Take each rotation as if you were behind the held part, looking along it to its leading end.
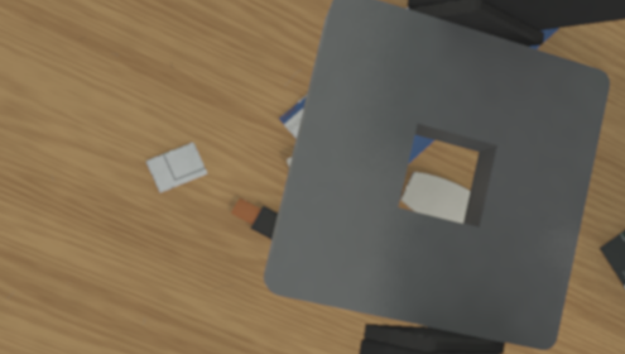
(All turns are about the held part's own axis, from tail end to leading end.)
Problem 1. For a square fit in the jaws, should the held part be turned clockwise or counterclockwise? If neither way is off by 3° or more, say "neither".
counterclockwise

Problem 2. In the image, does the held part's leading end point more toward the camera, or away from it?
away
